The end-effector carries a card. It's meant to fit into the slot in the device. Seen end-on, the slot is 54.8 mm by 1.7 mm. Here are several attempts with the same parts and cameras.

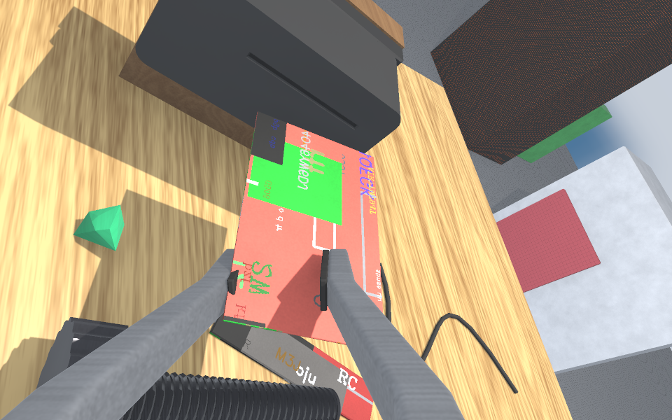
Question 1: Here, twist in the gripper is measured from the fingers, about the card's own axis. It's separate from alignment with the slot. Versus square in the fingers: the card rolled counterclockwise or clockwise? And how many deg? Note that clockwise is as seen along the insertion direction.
29° clockwise
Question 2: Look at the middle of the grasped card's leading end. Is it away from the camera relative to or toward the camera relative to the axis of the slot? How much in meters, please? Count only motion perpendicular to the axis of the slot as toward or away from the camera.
0.0108 m away
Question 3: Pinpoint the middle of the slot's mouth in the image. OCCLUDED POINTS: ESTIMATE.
(306, 94)

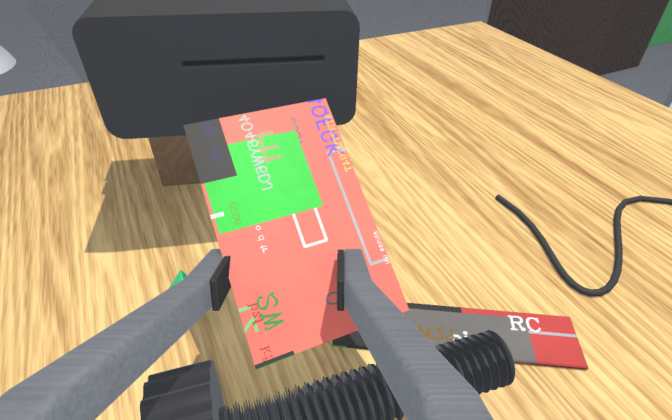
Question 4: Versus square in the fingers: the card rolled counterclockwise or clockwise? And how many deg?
14° clockwise
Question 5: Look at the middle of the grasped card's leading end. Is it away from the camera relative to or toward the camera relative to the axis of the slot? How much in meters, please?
0.0104 m away
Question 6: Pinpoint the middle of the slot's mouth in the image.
(254, 61)

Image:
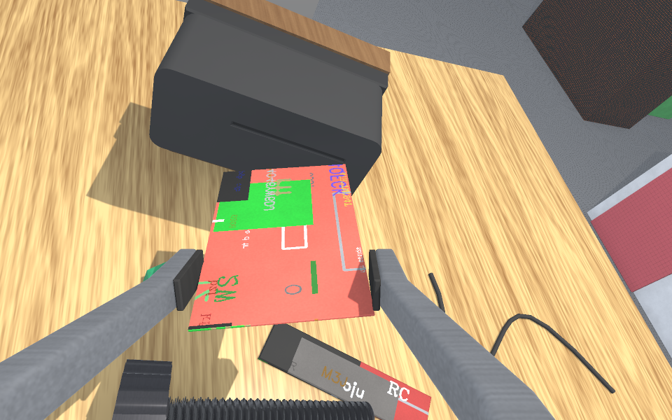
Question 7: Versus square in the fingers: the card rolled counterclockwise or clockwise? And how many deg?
1° counterclockwise
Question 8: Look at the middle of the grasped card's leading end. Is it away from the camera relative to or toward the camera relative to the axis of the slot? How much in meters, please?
0.0000 m
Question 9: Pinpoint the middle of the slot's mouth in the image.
(290, 143)

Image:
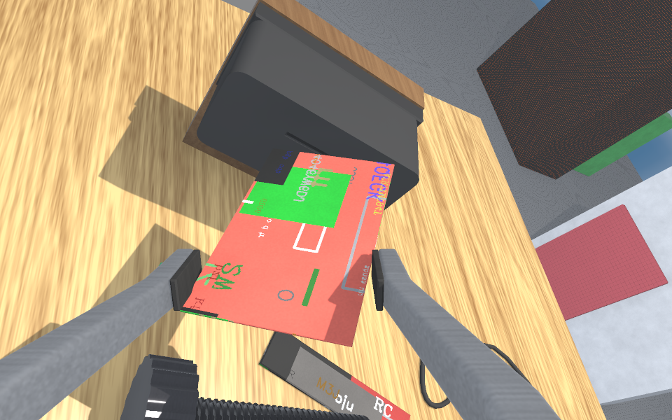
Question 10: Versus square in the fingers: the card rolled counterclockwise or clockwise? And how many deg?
1° counterclockwise
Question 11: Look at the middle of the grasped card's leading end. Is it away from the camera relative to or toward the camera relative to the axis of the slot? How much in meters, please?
0.0180 m toward
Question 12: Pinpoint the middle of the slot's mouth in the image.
(335, 161)

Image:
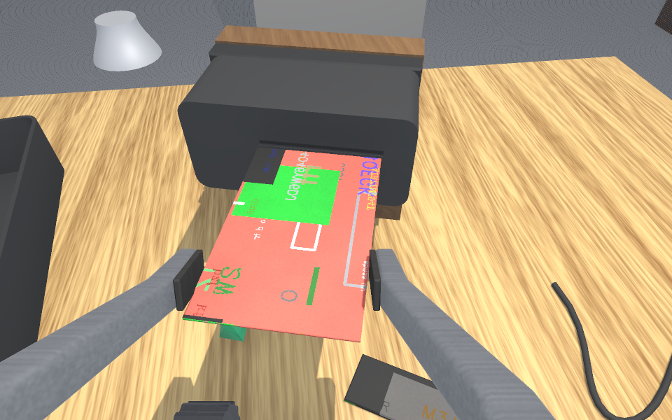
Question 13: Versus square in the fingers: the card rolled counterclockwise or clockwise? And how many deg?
1° clockwise
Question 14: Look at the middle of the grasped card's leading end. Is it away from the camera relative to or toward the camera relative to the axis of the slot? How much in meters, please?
0.0002 m toward
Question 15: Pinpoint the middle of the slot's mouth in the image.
(320, 148)

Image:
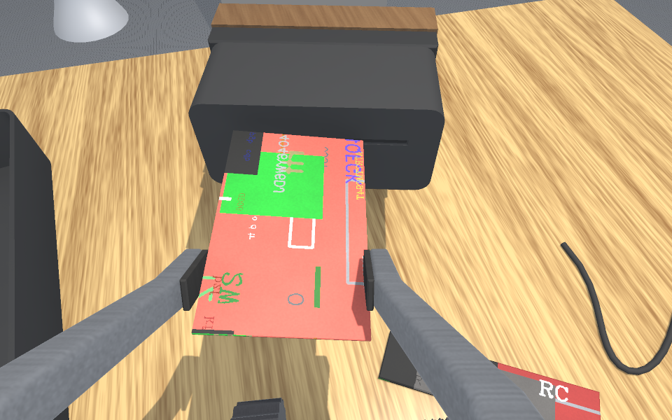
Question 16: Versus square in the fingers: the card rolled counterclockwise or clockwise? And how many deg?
6° clockwise
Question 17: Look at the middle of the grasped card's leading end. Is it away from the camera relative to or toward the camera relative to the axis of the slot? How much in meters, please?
0.0016 m toward
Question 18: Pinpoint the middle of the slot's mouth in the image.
(341, 141)
